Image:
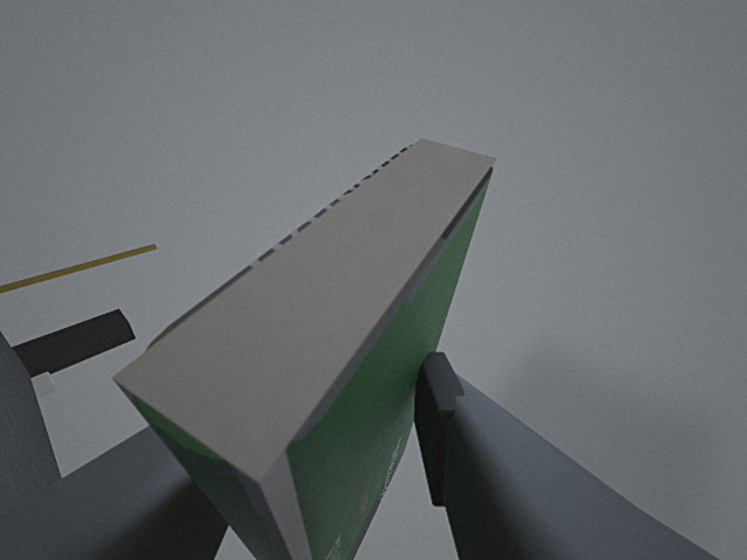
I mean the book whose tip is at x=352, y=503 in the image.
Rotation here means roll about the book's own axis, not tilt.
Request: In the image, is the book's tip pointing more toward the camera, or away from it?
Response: away
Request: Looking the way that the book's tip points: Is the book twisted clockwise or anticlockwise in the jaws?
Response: clockwise
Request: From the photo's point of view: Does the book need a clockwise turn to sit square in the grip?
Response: no
